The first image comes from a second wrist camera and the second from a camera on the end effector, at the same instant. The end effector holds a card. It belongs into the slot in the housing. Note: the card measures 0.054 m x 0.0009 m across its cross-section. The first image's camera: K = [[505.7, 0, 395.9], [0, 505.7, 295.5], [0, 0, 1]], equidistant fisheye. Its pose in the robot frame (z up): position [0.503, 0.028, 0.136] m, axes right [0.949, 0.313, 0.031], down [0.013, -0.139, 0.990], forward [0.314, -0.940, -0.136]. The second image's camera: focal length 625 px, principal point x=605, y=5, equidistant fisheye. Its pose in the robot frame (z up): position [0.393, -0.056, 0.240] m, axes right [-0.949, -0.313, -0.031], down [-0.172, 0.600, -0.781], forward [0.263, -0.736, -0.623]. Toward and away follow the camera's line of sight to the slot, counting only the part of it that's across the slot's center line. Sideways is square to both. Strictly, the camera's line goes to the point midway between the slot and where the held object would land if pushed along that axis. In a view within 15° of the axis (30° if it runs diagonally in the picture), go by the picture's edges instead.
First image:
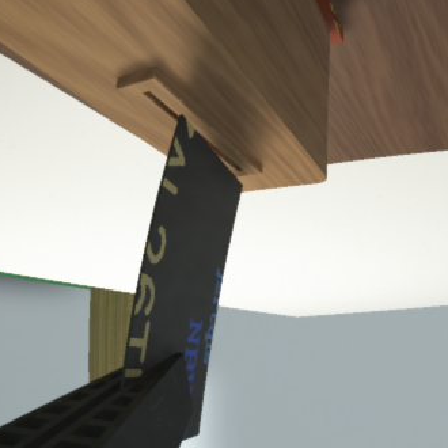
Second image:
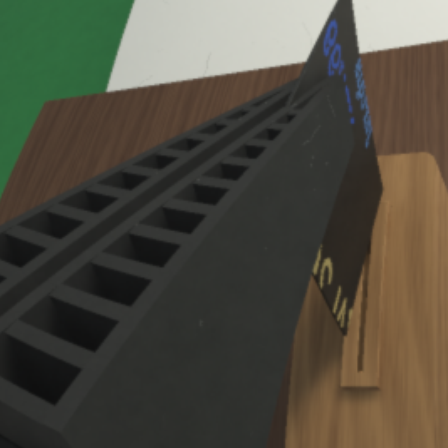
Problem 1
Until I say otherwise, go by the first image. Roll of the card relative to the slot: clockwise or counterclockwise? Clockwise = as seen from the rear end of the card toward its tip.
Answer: Clockwise

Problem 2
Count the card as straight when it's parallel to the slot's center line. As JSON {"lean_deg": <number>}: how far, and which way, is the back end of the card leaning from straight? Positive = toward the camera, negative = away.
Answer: {"lean_deg": -5}

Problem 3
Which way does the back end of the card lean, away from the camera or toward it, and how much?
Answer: Away from the camera, 5 degrees.

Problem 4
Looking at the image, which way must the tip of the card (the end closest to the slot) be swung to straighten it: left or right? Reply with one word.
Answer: left

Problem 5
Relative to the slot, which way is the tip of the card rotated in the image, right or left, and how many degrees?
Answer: Right, 9 degrees

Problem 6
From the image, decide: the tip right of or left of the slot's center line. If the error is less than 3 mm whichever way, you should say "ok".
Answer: Right

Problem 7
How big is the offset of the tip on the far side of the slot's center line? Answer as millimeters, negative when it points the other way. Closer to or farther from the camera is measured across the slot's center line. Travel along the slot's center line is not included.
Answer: 8.1

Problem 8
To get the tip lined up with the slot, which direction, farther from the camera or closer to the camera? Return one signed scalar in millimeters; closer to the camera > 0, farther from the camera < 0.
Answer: 8.1

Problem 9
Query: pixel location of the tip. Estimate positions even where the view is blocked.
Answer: x=216, y=154

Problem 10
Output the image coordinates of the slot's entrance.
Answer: x=200, y=137

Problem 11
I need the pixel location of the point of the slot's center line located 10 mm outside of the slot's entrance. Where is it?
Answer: x=196, y=169

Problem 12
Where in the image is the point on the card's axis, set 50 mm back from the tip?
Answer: x=179, y=322

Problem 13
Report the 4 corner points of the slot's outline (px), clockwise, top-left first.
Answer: x=145, y=94, x=150, y=93, x=241, y=169, x=237, y=170

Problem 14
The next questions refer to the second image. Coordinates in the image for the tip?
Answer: x=363, y=258

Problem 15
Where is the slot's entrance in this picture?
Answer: x=364, y=288

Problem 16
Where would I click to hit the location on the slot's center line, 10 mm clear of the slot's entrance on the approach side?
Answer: x=353, y=272

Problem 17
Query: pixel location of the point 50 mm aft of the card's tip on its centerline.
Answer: x=335, y=163

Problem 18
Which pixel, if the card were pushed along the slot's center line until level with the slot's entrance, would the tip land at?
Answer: x=365, y=260

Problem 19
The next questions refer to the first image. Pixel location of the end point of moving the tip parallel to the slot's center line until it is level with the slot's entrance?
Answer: x=216, y=150
